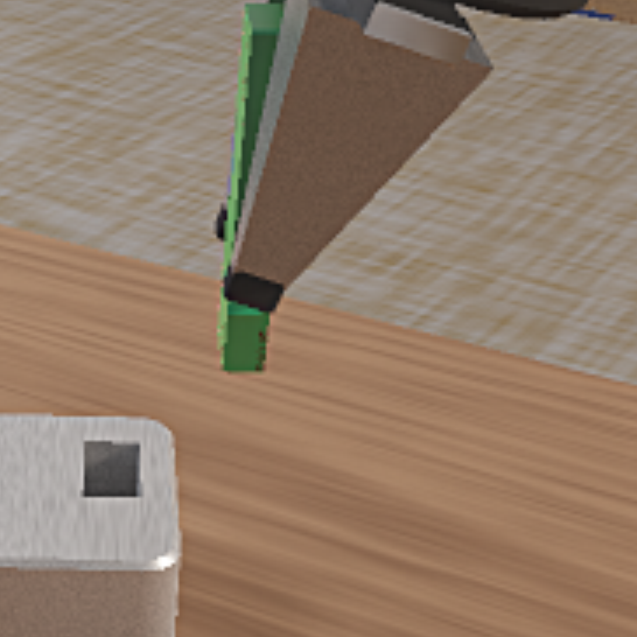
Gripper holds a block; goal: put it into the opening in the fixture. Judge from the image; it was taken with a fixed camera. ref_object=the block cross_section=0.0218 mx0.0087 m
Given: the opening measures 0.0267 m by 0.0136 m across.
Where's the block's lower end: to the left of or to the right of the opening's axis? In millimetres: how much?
27.2 mm right

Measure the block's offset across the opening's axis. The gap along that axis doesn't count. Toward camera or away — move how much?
15.8 mm away from the camera.

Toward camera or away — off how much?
15.8 mm toward the camera.

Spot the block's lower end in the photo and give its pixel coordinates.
[240, 351]

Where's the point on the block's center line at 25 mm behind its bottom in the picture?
[250, 241]

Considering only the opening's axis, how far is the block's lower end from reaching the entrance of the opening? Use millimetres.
39.9 mm

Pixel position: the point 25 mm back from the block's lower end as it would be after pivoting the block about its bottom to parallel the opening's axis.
[249, 243]

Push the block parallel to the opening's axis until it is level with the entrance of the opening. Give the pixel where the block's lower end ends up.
[225, 509]
